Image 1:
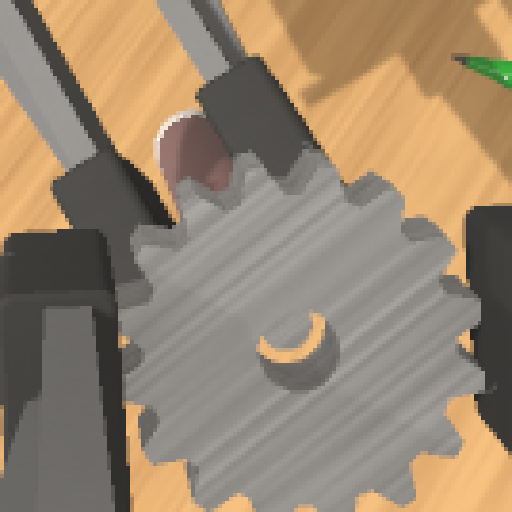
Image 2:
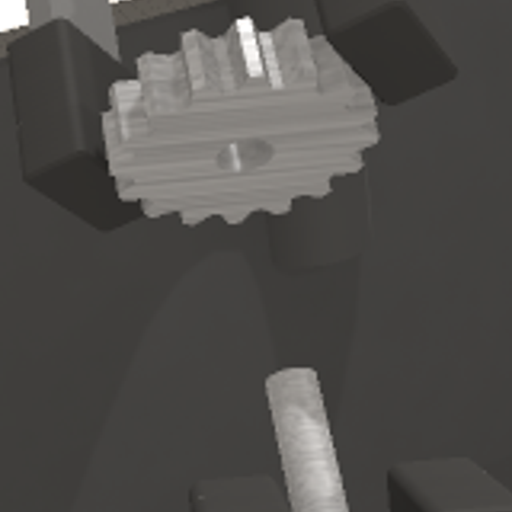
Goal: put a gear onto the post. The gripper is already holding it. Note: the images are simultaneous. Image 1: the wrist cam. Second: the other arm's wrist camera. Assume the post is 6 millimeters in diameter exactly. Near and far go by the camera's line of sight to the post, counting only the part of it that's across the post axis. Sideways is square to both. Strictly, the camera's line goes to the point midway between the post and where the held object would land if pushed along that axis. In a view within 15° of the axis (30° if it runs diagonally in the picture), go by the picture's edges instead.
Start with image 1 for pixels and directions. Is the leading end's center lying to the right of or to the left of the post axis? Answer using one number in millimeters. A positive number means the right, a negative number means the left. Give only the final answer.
-0.1
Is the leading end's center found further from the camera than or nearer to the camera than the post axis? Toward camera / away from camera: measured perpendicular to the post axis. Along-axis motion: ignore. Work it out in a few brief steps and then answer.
Image 1: leading end at (285, 324), post at (285, 323)
Image 2: leading end at (244, 156), post at (290, 378)
Let g be the gap along the axis, d the offset away from image 1's camera, and s the offset to the right in image 1
s ≈ -0.1 mm
In image 1 it looks 0.1 mm out along the axis: 0.31 g + 0.95 d = 0.1
In image 2 it looks 27.5 mm out along the axis: 0.93 g - 0.37 d + 0.02 s = 27.5
Solving: g = 26.2 mm, d = -8.4 mm
=> Nearer
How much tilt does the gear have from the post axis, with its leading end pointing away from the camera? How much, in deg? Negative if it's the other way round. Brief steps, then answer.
If it were straight, the gear would be seen about 18° from end-on
It's seen about 18° from end-on
Its tail end leans 18 - 18 = 0°
=> 0
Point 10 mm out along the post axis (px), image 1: (300, 351)
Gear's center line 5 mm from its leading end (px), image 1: (293, 340)
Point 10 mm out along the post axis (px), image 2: (273, 303)
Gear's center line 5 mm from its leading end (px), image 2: (237, 122)
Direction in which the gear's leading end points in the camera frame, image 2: [0.13, 0.86, -0.50]
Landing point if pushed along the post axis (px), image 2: (288, 350)
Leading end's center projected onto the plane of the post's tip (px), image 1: (249, 255)
